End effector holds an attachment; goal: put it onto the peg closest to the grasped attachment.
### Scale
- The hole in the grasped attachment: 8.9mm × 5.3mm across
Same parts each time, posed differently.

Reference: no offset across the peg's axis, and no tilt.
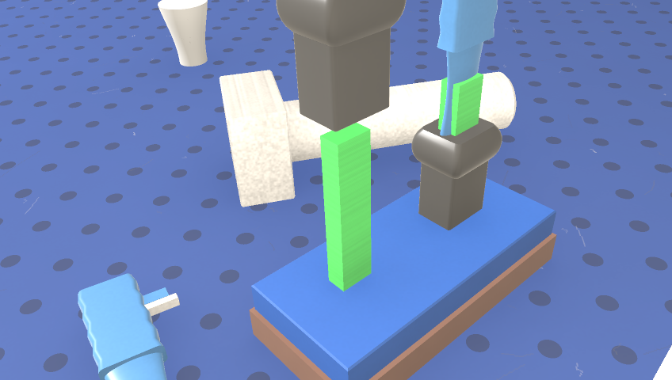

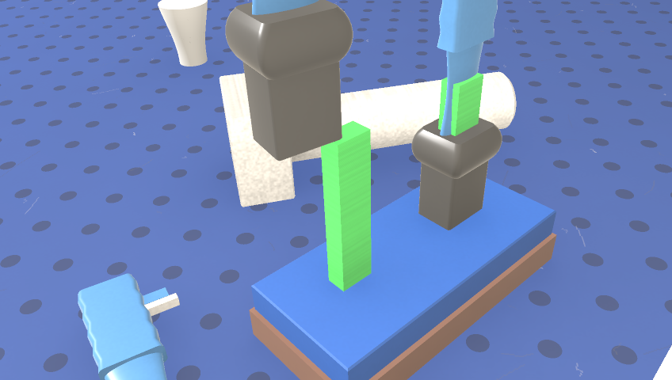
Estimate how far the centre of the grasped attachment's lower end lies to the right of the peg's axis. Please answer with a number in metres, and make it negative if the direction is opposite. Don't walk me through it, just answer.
-0.0093
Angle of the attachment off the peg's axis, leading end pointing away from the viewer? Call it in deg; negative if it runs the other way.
0.0
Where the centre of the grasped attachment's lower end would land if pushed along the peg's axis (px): (297, 139)
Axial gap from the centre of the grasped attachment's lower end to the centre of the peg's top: 0.0001 m
